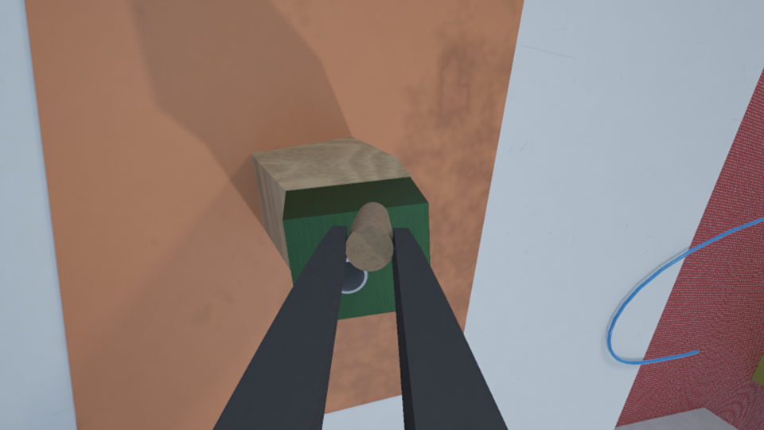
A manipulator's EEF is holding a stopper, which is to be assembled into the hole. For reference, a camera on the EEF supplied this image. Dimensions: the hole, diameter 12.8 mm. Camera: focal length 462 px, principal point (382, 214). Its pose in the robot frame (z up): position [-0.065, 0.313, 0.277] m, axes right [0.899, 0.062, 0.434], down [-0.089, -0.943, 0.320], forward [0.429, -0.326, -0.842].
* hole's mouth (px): (347, 276)
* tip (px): (373, 217)
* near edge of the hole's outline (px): (344, 262)
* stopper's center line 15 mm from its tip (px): (371, 232)
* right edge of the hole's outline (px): (364, 272)
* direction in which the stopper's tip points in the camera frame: [0.02, -0.29, 0.96]
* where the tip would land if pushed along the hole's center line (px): (366, 198)
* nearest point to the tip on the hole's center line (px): (352, 302)

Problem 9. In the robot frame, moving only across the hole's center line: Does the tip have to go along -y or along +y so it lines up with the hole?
-y

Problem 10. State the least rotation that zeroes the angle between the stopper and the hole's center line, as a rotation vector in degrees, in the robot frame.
[4, 10, 2]

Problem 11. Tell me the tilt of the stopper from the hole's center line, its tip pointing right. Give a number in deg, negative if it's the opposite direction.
8.6

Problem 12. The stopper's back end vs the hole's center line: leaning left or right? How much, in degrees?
8.6° left

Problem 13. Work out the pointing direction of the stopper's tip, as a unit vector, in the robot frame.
[0.45, -0.04, -0.89]

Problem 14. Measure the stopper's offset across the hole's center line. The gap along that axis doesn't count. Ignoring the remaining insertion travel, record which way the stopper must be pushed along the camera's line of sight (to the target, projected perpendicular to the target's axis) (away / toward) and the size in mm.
Away, 29.1 mm

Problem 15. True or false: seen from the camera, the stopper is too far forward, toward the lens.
True

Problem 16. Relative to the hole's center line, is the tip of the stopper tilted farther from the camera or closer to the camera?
farther

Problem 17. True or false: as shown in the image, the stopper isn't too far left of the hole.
True

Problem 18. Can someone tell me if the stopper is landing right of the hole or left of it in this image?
It's landing right of it.
